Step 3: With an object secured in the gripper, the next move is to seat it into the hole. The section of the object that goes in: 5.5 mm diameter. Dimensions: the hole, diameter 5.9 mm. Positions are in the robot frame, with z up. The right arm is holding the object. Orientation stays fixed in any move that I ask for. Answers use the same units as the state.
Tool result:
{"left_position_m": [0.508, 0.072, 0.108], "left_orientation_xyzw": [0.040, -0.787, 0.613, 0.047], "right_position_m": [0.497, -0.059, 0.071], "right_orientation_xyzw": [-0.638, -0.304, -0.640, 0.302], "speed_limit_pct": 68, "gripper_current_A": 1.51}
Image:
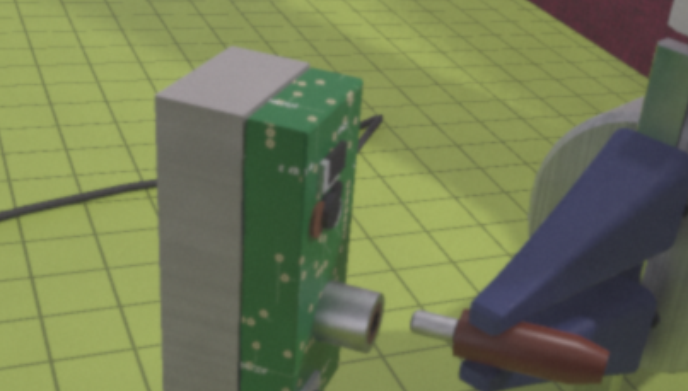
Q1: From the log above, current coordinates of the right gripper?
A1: [0.497, -0.059, 0.071]
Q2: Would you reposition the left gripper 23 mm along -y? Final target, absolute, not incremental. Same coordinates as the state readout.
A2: [0.508, 0.049, 0.108]
